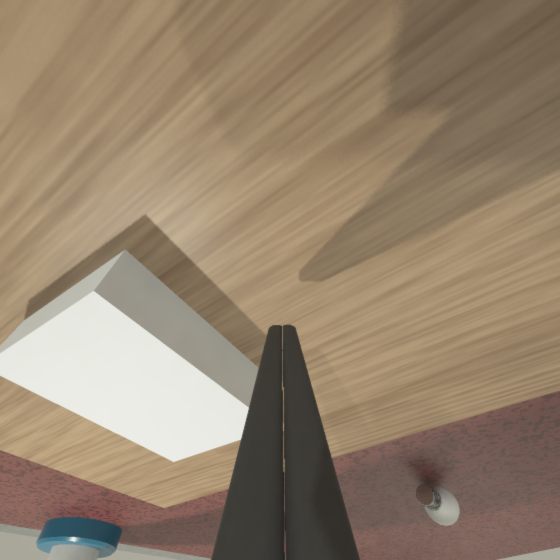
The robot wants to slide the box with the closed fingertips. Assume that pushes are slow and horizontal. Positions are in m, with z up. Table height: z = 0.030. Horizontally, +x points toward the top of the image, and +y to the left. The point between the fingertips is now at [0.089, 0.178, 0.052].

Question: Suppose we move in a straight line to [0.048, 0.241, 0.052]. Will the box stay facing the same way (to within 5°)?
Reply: Yes.

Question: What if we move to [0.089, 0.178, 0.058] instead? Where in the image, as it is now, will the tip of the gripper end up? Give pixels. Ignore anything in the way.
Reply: [282, 339]
